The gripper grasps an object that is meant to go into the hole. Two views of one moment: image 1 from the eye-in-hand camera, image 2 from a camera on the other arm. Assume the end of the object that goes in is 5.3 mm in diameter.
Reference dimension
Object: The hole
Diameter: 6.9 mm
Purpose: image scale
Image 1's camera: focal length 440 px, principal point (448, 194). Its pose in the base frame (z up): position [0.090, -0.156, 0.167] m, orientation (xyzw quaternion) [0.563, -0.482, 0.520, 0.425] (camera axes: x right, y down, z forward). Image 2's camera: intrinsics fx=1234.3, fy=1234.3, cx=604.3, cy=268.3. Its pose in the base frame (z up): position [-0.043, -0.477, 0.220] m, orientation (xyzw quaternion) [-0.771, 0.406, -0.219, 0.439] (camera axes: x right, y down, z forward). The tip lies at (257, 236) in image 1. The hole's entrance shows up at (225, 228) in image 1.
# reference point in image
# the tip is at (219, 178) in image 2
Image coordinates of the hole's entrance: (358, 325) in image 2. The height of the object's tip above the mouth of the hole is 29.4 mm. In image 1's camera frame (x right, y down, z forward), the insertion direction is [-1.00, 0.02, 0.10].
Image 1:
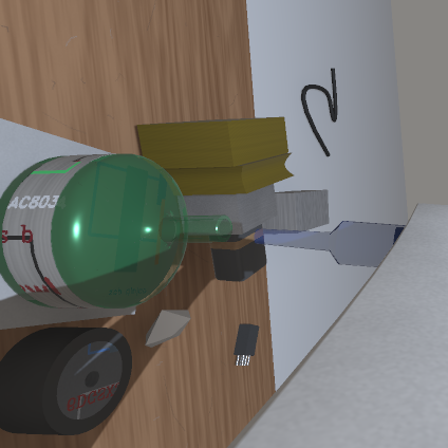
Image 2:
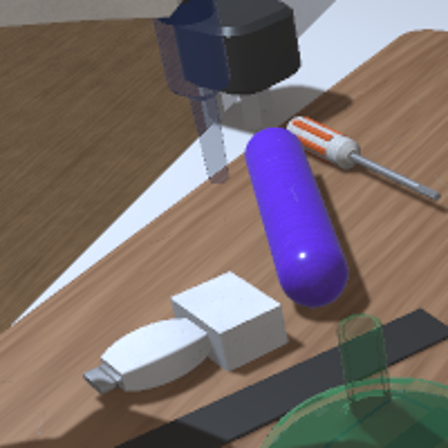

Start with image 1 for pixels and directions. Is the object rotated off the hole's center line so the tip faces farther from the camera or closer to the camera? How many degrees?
6 degrees closer

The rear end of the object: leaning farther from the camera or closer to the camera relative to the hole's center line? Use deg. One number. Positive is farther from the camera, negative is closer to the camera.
6

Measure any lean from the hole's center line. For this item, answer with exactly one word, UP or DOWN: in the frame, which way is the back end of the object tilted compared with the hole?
DOWN

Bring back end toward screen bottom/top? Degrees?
Toward screen top, 5°

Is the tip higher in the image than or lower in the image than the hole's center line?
lower

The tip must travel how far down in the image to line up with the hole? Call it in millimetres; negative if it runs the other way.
-3

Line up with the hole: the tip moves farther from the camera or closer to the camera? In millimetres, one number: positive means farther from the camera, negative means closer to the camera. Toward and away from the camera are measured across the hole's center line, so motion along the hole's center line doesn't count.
31

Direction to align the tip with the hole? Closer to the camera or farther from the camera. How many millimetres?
31 mm farther
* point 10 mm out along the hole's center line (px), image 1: (251, 228)
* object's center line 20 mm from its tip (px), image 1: (328, 241)
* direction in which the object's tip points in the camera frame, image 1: [-1.00, -0.07, 0.00]
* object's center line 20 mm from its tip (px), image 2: (202, 96)
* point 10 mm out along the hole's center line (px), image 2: (353, 286)
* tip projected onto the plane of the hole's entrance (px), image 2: (243, 295)
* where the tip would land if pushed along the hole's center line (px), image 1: (159, 237)
